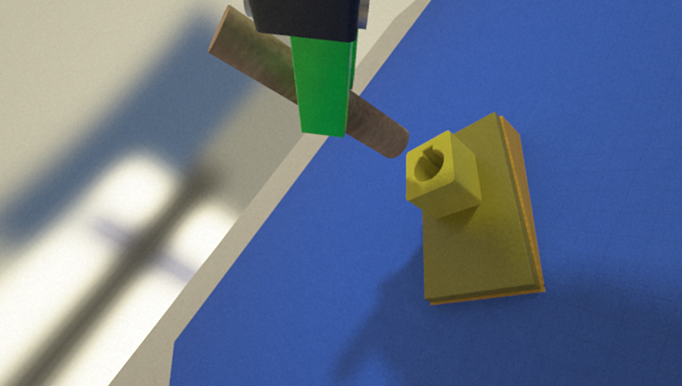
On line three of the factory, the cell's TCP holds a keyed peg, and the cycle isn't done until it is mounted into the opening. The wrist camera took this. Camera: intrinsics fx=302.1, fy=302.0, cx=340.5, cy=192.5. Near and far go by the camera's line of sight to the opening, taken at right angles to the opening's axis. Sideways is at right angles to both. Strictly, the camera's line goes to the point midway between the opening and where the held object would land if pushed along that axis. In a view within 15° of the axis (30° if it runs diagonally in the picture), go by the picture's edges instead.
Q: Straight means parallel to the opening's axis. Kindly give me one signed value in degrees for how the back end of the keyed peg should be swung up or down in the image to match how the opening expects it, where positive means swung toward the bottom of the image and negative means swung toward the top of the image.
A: -4°
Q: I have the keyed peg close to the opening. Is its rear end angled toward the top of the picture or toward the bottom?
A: Bottom
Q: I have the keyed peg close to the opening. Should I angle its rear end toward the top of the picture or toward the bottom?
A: Top
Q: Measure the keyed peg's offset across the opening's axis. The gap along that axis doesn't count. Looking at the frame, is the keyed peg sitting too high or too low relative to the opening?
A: Too low
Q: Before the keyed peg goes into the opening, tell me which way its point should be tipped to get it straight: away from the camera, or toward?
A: Toward
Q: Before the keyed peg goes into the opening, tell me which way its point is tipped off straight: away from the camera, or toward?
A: Away
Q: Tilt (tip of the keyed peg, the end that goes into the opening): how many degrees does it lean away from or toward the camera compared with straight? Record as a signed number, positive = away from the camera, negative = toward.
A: 6°
